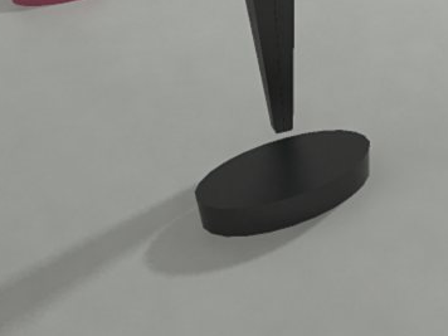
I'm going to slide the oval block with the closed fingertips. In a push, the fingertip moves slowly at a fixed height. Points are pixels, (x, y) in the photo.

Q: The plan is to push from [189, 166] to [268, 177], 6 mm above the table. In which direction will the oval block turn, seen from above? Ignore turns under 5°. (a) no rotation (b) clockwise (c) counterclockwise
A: a
